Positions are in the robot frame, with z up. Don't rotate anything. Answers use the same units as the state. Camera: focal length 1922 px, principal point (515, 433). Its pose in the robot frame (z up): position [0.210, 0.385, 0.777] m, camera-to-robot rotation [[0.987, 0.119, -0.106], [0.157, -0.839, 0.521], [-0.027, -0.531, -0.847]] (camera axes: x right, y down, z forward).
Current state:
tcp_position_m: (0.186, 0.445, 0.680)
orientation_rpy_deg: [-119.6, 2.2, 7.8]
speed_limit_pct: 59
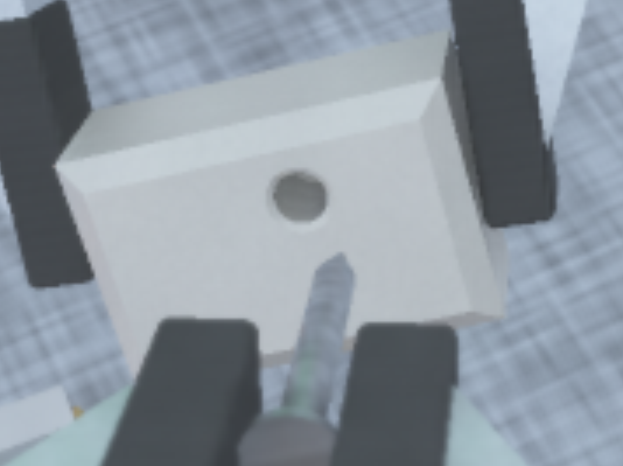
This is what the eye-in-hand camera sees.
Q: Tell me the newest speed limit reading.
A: 59%

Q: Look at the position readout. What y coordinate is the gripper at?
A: 0.445 m

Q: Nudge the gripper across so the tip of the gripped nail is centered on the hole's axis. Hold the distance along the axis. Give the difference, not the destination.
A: (-0.006, -0.003, -0.004)
